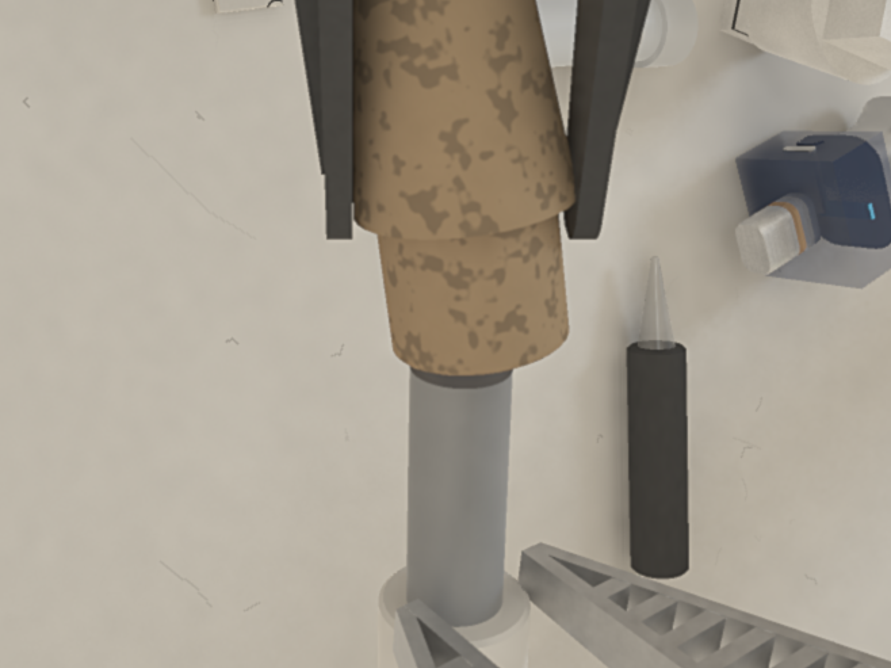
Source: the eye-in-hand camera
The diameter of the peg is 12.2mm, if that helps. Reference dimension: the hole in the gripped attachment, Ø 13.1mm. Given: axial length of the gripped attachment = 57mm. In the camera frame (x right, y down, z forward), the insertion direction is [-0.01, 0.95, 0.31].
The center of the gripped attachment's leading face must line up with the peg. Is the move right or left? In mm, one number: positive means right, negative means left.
-2.1
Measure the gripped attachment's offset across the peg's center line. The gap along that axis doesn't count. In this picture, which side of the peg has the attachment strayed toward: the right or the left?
It has strayed toward the right.
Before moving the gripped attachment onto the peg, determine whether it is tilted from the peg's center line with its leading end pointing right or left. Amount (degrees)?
right, 8°
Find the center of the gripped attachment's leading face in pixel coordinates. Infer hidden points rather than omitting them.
(480, 338)
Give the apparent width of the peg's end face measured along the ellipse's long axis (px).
103 px
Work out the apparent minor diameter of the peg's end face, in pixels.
43 px
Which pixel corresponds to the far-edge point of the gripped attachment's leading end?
(480, 305)
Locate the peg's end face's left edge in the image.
(409, 364)
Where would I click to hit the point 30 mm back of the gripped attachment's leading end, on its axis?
(451, 85)
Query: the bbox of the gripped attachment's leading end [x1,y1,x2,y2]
[392, 304, 568, 376]
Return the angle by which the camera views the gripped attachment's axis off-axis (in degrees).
67°
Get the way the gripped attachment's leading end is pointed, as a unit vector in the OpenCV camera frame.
[0.13, 0.95, 0.29]
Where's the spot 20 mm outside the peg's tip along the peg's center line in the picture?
(466, 203)
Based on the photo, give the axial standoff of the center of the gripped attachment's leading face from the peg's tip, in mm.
3.6 mm
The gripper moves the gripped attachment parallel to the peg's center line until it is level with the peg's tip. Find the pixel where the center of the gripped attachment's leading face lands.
(479, 366)
